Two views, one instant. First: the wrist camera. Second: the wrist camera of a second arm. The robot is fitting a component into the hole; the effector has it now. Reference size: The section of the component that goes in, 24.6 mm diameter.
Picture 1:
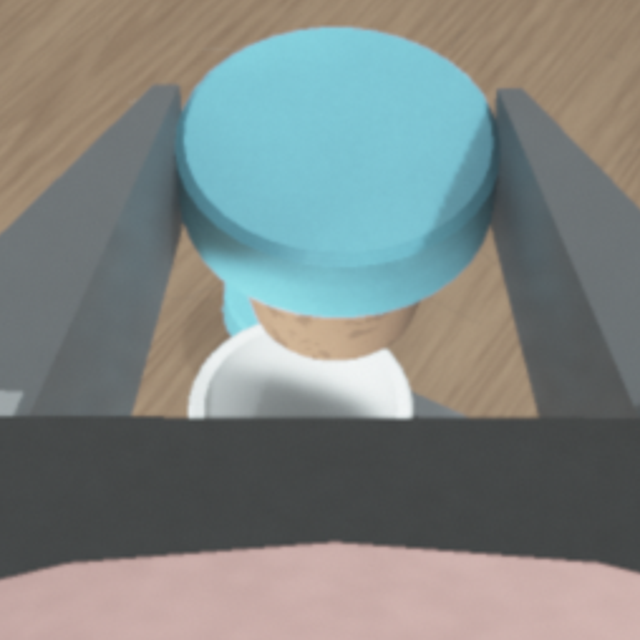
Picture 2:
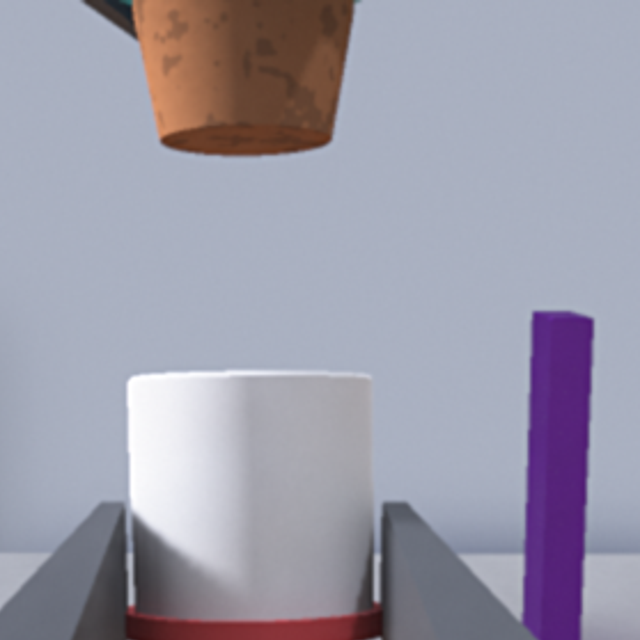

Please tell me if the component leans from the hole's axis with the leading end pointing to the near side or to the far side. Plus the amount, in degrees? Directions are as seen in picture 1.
0°
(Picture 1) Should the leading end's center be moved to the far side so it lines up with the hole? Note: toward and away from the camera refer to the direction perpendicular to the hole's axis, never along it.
Yes
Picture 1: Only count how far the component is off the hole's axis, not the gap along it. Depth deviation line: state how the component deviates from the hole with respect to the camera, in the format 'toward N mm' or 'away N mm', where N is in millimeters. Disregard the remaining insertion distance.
toward 2.5 mm
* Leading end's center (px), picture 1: x=334, y=293
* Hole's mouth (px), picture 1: x=301, y=404
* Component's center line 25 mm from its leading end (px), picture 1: x=338, y=150
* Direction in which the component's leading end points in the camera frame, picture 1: [-0.05, 0.66, 0.75]
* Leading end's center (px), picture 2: x=246, y=141
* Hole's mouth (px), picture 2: x=250, y=377
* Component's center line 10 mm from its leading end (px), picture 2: x=244, y=49
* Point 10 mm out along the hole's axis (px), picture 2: x=249, y=292
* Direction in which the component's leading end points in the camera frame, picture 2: [0.01, 0.99, 0.15]
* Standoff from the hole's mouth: 26.3 mm
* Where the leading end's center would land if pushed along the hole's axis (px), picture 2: x=249, y=375
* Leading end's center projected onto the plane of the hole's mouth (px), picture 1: x=333, y=419
